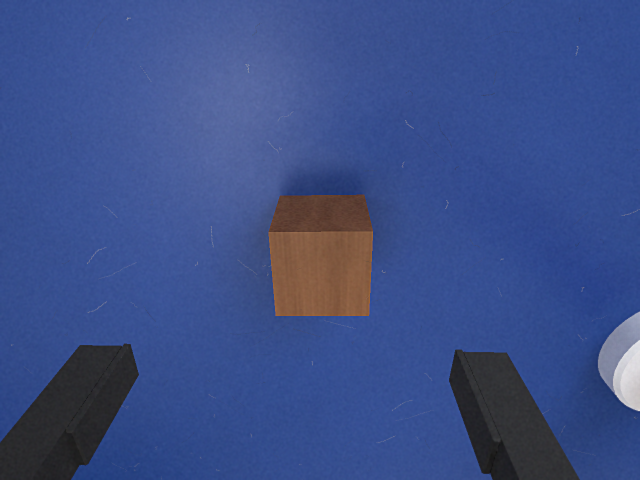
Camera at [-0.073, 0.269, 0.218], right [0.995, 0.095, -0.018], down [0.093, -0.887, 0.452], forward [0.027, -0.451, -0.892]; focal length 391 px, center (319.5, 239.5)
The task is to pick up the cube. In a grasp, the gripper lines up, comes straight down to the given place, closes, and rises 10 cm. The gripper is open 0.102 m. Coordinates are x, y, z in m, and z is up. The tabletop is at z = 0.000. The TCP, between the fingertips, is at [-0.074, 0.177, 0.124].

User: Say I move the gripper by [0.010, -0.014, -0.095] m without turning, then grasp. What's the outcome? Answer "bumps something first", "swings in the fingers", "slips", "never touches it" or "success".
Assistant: success

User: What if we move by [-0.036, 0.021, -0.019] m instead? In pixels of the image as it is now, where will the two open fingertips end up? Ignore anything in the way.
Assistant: [47, 263] and [346, 267]

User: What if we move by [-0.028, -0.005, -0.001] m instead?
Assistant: [52, 362] and [362, 368]
